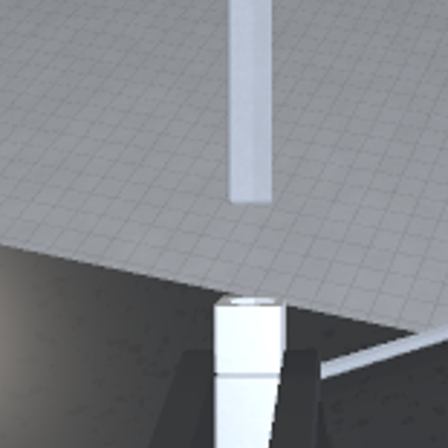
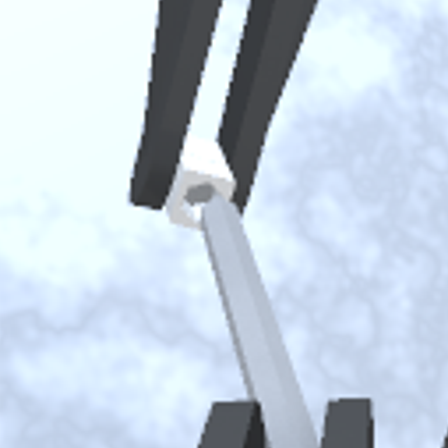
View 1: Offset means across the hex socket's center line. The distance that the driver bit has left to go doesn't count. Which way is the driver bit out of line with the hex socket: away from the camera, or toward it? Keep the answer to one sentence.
It is out of line toward the camera.
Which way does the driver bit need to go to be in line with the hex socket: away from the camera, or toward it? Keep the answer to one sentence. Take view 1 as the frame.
It needs to go away from the camera.
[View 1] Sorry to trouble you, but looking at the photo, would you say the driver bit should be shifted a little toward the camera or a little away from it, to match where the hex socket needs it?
away
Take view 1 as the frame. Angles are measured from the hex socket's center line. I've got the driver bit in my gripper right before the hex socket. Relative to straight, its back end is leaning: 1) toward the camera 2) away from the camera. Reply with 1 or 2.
2
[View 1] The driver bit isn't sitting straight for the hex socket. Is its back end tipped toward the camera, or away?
Away
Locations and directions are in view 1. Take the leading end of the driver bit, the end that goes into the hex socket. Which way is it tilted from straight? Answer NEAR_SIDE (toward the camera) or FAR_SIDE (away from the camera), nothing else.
NEAR_SIDE
